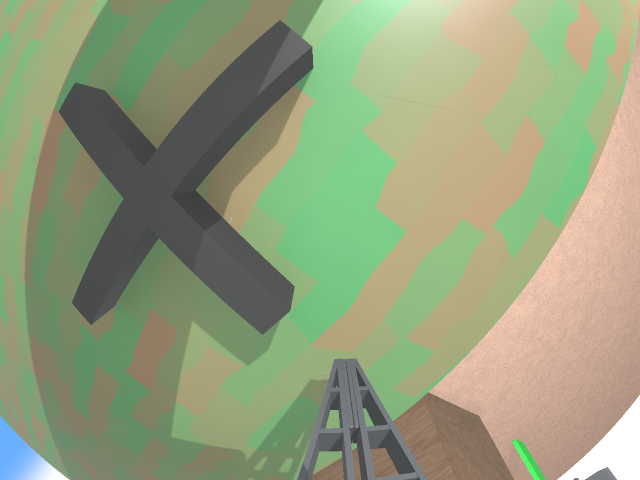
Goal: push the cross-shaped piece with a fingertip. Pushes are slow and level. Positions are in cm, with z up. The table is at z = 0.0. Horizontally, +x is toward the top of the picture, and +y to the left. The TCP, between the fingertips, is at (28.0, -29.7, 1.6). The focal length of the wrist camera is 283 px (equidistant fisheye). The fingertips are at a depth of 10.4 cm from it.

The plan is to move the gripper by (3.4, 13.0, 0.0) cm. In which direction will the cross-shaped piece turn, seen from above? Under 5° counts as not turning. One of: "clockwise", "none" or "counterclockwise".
clockwise
